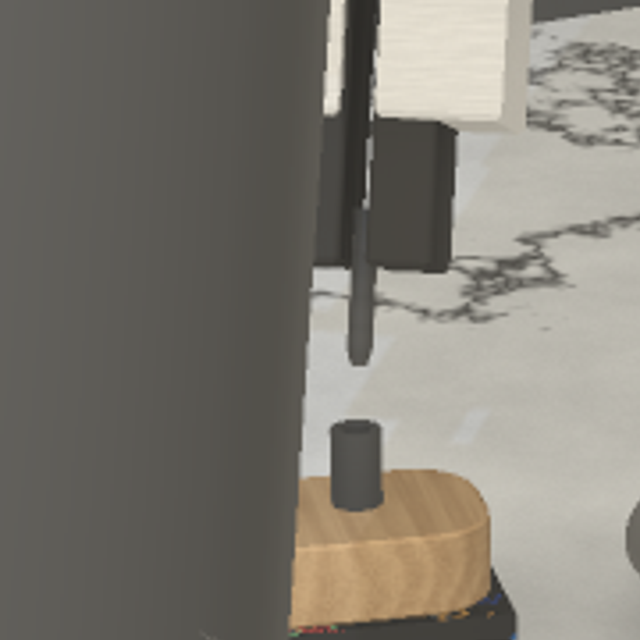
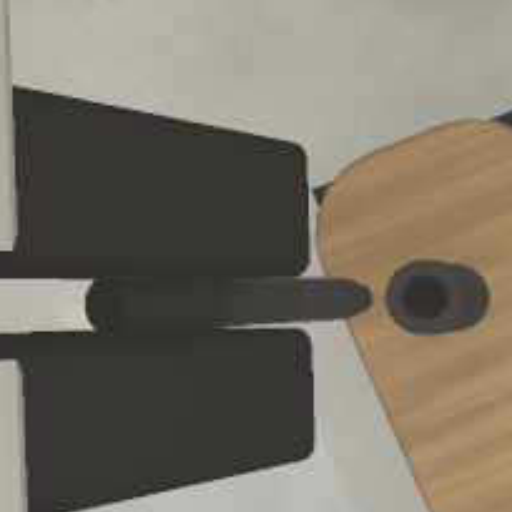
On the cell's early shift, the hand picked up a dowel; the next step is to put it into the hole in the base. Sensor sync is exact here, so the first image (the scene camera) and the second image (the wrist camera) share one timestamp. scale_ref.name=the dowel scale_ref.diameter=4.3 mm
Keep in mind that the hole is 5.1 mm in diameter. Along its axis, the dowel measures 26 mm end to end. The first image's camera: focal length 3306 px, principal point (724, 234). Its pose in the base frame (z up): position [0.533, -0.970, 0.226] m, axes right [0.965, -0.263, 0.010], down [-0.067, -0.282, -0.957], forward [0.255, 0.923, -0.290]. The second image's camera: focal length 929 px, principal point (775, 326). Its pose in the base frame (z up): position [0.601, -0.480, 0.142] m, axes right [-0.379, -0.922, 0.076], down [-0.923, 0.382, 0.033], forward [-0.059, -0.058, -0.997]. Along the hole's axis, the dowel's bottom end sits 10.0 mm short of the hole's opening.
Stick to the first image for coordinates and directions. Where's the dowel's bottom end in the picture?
(358, 365)
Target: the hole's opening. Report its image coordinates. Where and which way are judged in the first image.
(355, 428)
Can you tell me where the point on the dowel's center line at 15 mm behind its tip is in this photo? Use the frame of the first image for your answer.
(363, 276)
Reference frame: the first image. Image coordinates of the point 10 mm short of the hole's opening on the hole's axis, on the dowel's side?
(354, 371)
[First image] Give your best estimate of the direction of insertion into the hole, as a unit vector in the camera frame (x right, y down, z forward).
[-0.01, 0.96, 0.29]
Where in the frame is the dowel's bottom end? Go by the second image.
(361, 298)
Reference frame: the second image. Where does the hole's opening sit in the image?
(424, 297)
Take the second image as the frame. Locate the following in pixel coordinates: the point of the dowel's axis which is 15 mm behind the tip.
(234, 301)
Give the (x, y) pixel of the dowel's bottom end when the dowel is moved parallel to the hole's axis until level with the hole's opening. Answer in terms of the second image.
(394, 297)
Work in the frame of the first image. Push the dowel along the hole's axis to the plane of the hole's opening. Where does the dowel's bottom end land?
(360, 421)
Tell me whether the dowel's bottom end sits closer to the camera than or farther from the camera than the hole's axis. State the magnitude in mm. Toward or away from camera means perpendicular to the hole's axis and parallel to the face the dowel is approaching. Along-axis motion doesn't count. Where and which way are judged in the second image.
3 mm farther
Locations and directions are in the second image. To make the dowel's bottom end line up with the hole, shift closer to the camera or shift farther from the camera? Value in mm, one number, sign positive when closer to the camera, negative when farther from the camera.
3
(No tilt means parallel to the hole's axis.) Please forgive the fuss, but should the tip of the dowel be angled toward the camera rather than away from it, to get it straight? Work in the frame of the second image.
No
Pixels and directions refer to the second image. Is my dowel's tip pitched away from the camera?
No.
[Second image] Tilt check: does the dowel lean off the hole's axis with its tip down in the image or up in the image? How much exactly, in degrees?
1° up
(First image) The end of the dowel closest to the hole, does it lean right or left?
It leans left.
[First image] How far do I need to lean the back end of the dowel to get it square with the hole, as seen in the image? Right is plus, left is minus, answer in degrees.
-4°
